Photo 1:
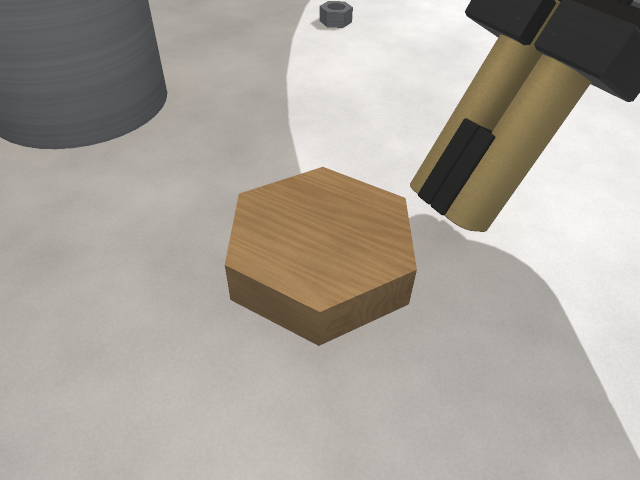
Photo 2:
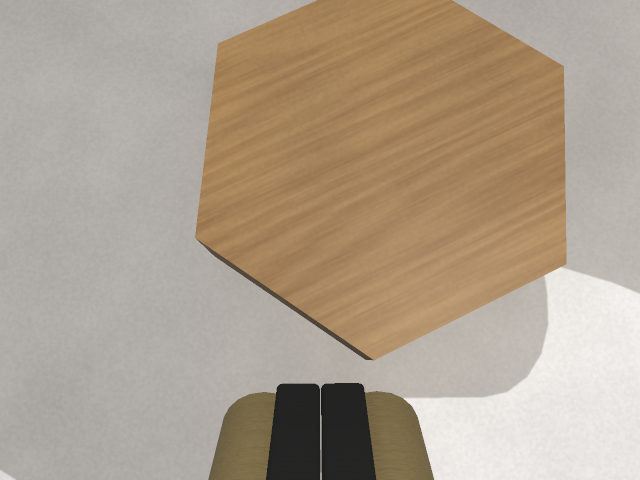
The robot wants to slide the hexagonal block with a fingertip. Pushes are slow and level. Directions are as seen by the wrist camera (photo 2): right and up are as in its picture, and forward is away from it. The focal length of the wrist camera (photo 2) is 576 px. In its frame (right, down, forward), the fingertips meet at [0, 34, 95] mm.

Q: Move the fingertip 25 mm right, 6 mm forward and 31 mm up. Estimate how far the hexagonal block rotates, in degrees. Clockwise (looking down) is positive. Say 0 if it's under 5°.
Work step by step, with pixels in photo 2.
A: The push goes from [320, 449] to [464, 259].
In photo 2, it goes mostly up.
The center of mass is at [379, 166]. Projected to the push's height, it's at [382, 159].
The push's line passes right of the center of mass.
Pushing up, right of the center of mass, turns it counterclockwise.
Answer: -31
